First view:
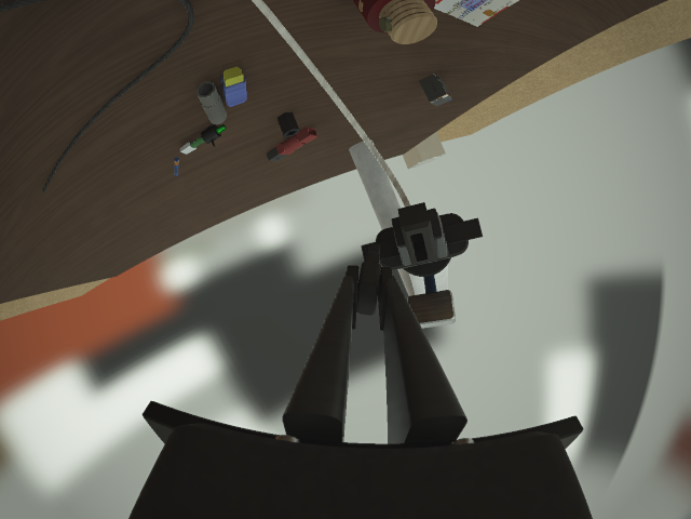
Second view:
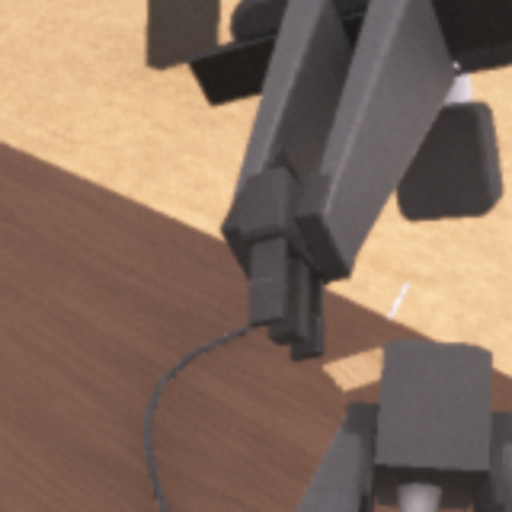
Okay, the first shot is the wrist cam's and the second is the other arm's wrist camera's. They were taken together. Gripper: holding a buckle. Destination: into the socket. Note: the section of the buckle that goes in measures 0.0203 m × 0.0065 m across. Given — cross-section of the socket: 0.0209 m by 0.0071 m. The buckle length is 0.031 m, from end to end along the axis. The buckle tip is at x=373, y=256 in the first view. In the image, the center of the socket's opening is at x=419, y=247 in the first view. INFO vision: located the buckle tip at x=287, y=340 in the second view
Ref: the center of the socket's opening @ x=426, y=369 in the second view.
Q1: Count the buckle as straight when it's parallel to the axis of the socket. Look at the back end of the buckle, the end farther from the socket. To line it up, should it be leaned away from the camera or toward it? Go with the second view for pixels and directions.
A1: Toward it
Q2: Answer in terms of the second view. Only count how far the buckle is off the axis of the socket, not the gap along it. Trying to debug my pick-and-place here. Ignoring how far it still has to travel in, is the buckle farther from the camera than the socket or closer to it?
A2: Farther
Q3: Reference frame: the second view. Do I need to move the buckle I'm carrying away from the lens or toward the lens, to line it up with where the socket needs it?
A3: I need to move it toward the lens.
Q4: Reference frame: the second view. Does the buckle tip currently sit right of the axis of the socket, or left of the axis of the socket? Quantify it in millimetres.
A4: left, 24.6 mm
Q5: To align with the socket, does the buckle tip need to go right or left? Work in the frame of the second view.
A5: right
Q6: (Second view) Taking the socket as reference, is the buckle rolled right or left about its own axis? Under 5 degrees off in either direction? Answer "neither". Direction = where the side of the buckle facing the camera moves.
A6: left
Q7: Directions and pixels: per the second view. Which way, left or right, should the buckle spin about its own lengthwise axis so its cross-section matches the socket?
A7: right
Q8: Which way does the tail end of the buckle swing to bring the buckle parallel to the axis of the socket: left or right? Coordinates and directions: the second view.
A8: right
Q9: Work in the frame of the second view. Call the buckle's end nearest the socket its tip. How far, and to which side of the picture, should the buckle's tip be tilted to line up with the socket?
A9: 5.6° to the left
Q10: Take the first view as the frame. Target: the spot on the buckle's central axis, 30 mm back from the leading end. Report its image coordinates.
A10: x=366, y=299
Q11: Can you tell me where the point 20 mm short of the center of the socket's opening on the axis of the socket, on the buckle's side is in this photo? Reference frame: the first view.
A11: x=424, y=273
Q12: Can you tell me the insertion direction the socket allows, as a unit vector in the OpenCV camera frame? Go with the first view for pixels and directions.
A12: [0.07, -0.69, 0.72]
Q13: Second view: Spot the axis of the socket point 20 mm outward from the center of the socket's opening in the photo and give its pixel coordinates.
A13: x=431, y=265
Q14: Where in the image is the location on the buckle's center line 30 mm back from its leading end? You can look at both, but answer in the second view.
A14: x=290, y=205
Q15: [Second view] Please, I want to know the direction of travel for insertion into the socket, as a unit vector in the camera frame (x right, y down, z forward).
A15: [-0.08, 0.94, -0.34]
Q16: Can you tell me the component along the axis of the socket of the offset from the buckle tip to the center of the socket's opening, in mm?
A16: 6.9 mm
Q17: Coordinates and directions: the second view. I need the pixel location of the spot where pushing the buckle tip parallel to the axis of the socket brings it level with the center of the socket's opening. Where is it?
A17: x=283, y=375
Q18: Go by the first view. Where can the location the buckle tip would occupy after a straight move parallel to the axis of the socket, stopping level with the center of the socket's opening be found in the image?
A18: x=373, y=248
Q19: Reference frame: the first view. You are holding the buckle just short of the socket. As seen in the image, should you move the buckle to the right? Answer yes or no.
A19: Yes
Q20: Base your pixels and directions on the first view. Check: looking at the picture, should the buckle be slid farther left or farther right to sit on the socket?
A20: Farther right
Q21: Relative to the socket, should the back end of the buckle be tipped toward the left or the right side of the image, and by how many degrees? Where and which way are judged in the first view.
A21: Toward the right side, 6.0 degrees
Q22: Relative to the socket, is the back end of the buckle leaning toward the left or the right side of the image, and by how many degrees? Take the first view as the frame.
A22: Toward the left side, 6.0 degrees
